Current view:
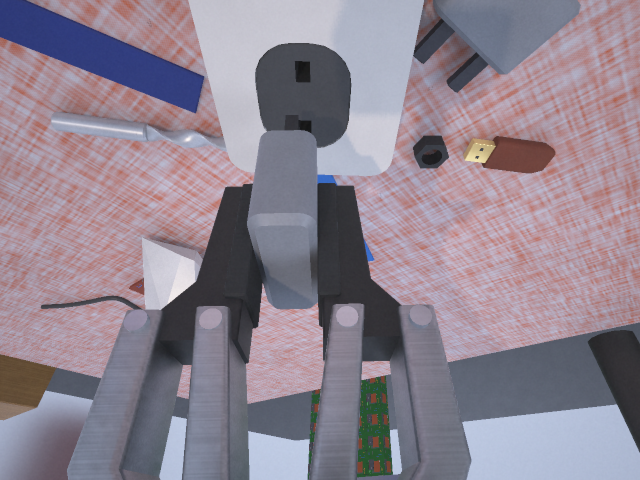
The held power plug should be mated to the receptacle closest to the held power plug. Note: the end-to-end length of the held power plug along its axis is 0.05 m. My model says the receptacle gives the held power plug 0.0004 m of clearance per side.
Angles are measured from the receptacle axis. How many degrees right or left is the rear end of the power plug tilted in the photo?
3° right.

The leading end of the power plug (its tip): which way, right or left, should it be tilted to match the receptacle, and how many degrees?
Right, 3°

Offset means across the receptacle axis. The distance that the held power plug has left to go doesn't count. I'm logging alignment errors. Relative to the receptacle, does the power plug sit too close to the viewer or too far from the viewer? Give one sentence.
It sits too far from the viewer.

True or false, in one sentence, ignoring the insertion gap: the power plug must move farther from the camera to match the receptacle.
False, it must not move farther from the camera.

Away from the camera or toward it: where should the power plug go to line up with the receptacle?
Toward it

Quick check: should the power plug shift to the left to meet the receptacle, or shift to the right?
It should shift to the right.

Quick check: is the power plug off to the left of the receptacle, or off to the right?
It's off to the left.

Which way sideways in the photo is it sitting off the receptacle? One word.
left
